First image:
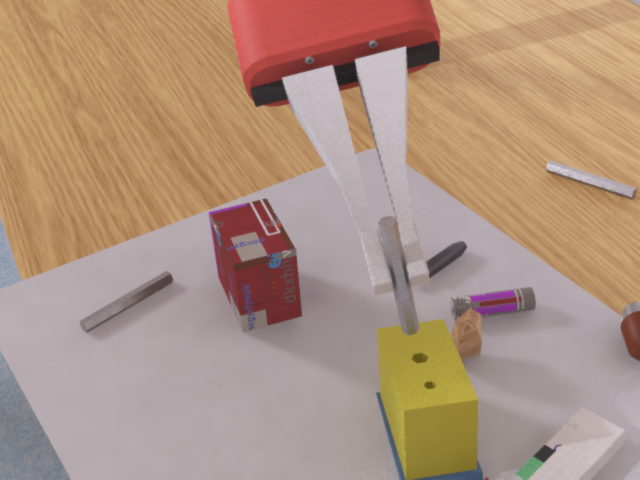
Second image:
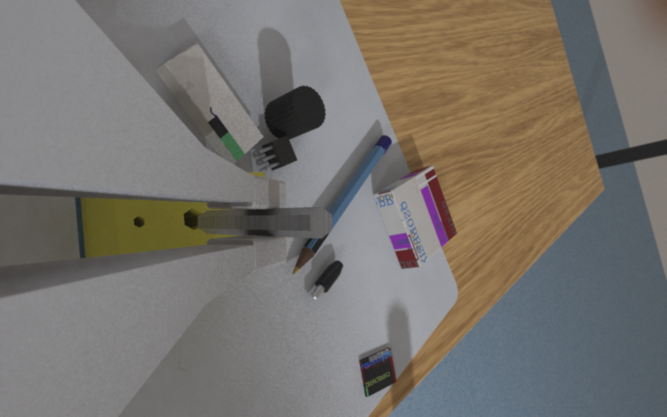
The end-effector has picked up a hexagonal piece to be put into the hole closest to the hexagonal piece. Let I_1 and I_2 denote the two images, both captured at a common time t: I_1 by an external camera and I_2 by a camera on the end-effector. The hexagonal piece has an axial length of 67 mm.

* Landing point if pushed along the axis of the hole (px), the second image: (188, 228)
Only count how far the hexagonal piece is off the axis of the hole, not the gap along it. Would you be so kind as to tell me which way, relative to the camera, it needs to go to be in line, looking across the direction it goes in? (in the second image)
Away from the camera
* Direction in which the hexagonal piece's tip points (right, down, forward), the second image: [-0.67, 0.02, 0.74]
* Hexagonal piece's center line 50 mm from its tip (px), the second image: (284, 222)
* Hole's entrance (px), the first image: (419, 358)
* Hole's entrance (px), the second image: (193, 219)
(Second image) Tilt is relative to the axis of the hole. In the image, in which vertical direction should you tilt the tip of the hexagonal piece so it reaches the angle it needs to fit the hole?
Down
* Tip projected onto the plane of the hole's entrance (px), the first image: (411, 356)
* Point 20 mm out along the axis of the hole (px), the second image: (215, 211)
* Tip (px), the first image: (411, 329)
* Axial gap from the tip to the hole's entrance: 16.9 mm
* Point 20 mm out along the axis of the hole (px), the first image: (419, 326)
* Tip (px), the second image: (207, 222)
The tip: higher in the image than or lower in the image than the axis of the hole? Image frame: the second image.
Lower
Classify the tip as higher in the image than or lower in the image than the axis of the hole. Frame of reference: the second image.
Lower
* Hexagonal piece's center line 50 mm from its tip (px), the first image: (393, 250)
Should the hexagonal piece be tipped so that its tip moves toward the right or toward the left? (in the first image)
Its tip should move toward the left.
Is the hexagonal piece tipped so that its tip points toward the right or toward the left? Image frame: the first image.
Its tip points toward the right.
